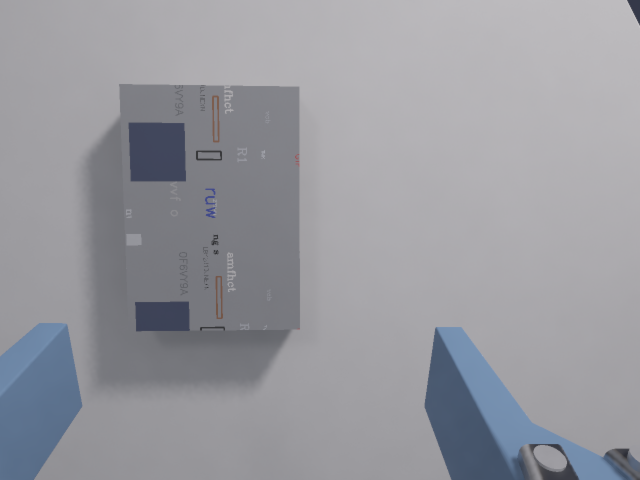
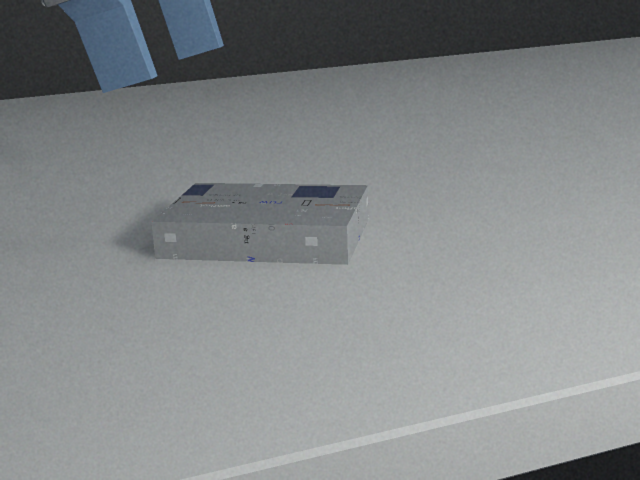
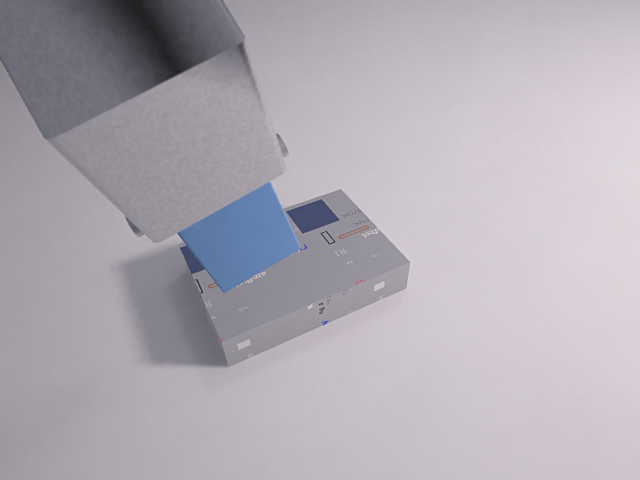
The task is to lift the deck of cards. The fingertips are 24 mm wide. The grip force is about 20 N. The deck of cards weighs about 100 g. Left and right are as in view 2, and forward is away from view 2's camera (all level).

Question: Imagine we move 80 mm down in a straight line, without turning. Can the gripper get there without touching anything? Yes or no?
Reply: No
